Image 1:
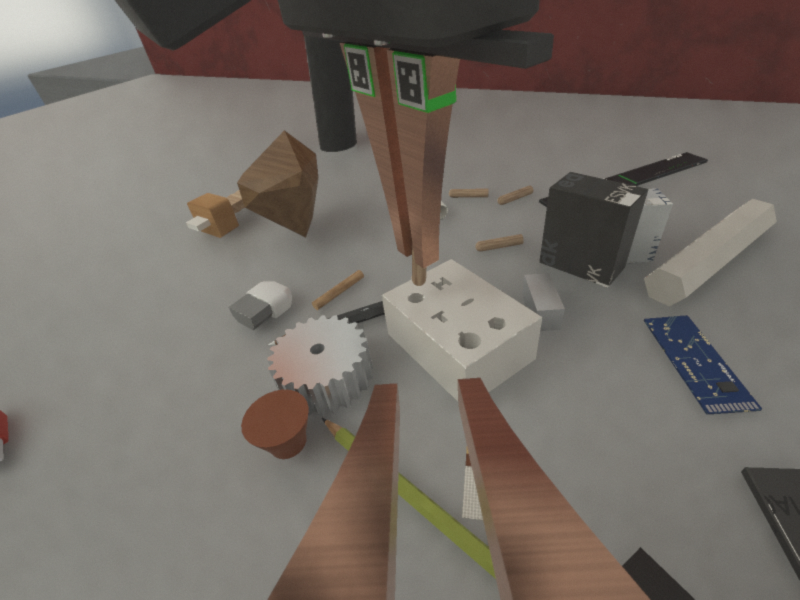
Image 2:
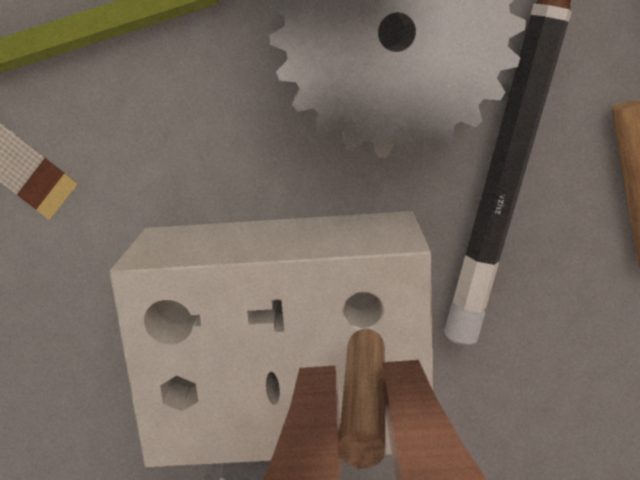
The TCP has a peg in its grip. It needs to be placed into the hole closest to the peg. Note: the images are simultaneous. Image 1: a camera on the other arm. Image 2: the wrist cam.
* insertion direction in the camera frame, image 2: [0.01, -0.32, 0.95]
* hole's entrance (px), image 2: (363, 310)
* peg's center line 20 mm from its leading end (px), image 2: (364, 395)
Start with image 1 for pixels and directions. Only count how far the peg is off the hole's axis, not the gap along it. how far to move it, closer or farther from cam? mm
closer, 2 mm
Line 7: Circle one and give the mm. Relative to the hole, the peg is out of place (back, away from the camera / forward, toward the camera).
Back, away from the camera, 2 mm
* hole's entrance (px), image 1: (415, 297)
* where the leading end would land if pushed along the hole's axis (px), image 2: (364, 322)
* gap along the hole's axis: 7 mm
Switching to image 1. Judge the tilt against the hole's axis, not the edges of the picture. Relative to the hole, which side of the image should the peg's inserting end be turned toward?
Right
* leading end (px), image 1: (418, 284)
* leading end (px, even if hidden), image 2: (366, 337)
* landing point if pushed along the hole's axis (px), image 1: (419, 295)
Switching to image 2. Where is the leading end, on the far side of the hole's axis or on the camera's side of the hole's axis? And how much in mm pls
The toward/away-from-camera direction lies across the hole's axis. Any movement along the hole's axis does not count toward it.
3 mm to the far side
